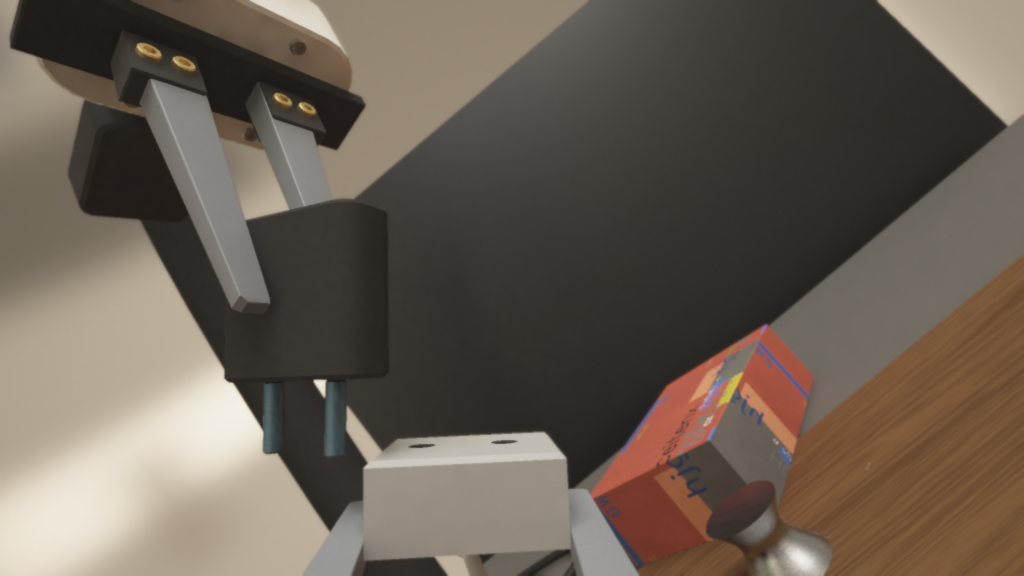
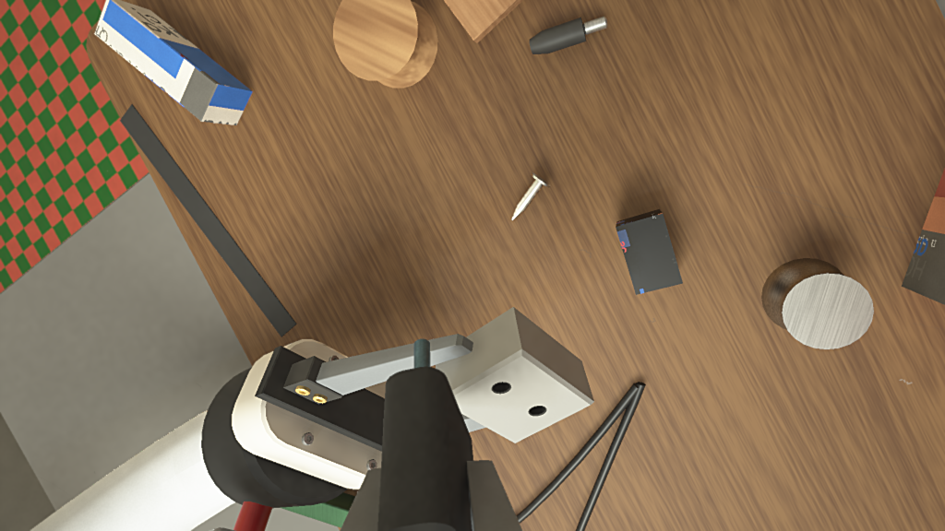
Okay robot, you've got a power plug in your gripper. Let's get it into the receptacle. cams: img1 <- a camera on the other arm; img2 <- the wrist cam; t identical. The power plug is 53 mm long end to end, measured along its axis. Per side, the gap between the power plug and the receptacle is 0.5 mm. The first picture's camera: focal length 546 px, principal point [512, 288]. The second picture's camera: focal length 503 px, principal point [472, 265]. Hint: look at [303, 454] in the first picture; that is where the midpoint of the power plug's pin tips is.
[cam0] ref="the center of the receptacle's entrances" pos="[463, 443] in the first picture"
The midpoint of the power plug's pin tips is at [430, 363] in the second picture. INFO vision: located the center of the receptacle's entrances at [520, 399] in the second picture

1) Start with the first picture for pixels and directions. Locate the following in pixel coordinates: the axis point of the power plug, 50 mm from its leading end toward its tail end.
[306, 230]
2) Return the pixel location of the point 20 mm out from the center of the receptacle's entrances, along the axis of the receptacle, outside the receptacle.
[460, 356]
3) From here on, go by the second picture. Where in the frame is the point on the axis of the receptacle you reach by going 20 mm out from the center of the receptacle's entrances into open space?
[530, 459]
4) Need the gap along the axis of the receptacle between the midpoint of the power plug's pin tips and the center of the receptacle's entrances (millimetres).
0 mm
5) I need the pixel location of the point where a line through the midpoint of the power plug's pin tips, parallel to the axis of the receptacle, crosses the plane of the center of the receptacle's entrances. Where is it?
[430, 362]
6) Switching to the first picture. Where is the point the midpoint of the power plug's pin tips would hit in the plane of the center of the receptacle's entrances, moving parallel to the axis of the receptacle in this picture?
[303, 455]
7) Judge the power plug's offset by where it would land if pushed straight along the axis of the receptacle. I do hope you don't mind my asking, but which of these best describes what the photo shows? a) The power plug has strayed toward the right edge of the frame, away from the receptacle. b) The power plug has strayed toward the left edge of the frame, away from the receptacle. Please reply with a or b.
b
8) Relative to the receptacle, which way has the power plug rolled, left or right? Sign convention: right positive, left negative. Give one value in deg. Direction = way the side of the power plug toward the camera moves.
-30
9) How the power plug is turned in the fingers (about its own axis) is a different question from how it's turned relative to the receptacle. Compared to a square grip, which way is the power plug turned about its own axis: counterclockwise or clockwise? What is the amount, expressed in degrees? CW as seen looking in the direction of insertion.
counterclockwise, 12 degrees
